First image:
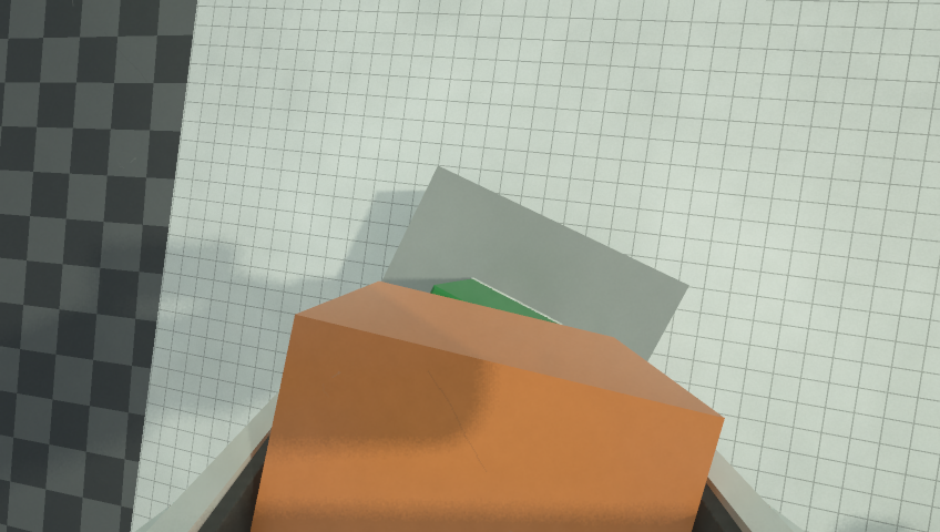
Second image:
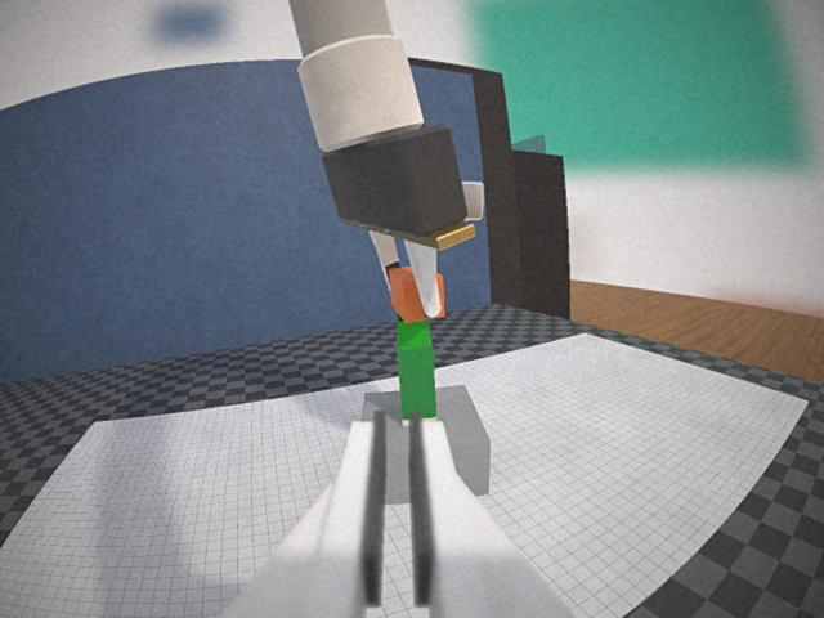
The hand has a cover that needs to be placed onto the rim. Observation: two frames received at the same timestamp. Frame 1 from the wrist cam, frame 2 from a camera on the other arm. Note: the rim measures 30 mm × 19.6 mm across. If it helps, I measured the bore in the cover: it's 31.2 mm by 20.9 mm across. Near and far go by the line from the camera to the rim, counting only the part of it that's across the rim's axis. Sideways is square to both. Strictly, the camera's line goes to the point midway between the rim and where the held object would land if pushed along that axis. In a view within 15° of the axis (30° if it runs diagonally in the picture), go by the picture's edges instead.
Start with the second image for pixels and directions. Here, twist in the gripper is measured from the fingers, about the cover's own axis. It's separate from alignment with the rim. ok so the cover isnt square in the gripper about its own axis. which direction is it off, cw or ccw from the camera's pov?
cw
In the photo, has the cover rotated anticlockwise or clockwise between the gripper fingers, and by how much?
It has rotated 13.3° clockwise between the fingers.
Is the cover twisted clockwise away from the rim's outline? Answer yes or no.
No
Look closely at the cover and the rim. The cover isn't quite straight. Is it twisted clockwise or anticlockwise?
anticlockwise
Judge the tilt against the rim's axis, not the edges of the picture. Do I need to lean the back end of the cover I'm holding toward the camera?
No.
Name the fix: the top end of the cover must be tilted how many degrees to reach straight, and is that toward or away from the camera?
8.8 degrees away from the camera
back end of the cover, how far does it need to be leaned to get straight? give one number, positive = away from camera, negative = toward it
+8.8°
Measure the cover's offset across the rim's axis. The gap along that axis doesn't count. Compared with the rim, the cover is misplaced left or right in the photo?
Right
